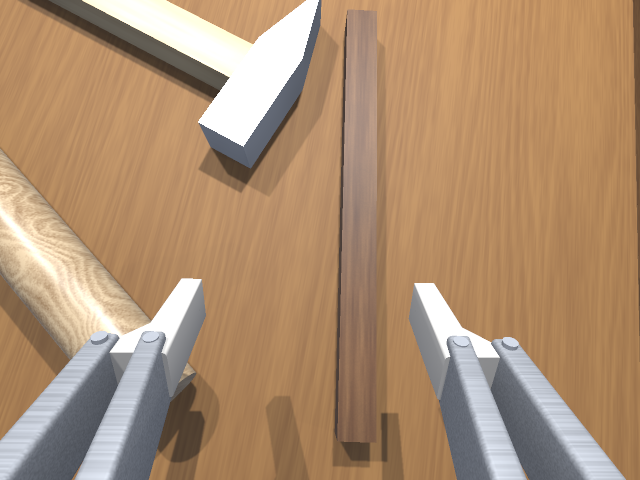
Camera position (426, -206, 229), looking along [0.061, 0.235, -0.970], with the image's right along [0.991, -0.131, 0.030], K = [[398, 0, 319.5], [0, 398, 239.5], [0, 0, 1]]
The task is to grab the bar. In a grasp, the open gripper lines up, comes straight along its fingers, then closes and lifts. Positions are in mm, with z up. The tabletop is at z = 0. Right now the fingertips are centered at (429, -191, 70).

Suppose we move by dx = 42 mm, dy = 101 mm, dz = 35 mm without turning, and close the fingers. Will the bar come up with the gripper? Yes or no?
No

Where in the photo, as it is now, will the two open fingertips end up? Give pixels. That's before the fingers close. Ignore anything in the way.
(275, 4) and (492, 12)

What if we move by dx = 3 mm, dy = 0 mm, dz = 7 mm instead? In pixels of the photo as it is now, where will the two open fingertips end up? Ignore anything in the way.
(208, 295) and (424, 299)

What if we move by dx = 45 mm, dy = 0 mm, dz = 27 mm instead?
(320, 272) and (561, 277)
